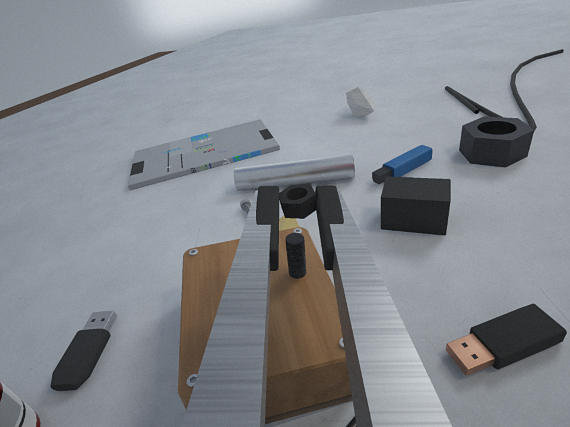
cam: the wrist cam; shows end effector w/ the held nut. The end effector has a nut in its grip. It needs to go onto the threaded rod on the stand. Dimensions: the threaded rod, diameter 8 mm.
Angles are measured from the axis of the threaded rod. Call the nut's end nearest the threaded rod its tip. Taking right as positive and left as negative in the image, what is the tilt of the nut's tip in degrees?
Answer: 7°

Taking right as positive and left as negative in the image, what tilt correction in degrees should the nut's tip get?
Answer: -7°

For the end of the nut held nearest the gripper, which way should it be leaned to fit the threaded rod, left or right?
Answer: right

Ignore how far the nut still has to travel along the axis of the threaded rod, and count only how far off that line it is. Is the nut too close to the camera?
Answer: Yes.

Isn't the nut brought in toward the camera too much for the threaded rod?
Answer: Yes

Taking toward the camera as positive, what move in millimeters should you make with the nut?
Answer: -3.0 mm

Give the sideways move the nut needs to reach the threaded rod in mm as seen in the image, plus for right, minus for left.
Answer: -2.8 mm

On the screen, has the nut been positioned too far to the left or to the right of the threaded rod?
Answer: It has been positioned too far to the right.
